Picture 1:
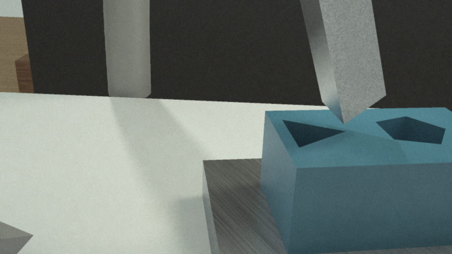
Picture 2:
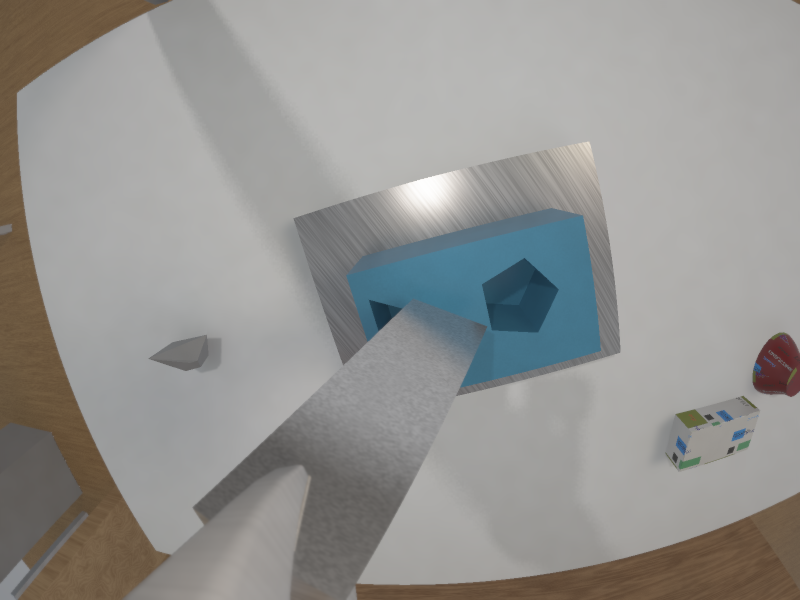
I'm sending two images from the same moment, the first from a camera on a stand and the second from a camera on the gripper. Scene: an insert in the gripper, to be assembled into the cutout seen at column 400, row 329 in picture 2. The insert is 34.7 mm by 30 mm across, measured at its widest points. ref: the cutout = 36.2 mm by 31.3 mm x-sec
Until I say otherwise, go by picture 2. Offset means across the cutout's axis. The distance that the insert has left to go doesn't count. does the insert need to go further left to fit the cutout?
yes
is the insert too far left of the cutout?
no
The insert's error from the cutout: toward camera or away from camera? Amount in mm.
Toward camera, 5.3 mm.
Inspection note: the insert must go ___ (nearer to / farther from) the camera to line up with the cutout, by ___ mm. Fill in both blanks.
Farther from, 5.3 mm
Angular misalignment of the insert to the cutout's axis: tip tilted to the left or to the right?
Right
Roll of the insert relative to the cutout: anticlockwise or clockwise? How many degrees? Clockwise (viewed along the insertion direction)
0°
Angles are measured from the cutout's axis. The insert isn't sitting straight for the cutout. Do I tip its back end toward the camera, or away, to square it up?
Toward
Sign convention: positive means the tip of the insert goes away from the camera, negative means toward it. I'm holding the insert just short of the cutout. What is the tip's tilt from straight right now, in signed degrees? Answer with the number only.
-4
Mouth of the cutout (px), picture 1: (308, 132)
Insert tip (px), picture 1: (350, 106)
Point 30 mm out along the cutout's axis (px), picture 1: (314, 79)
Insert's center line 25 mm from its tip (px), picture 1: (341, 63)
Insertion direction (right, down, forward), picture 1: [-0.03, 0.92, 0.40]
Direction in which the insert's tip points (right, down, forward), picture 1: [0.28, 0.87, 0.40]
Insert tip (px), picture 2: (443, 331)
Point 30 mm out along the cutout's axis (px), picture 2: (395, 354)
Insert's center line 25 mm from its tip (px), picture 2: (426, 357)
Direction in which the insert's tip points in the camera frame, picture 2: [0.39, -0.33, 0.86]
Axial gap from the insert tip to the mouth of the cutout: 14.8 mm
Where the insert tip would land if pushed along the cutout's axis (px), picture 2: (442, 320)
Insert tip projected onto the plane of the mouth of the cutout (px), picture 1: (346, 132)
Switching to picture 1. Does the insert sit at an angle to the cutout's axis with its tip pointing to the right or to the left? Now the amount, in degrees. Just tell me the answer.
17° right
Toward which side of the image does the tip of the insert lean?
Right
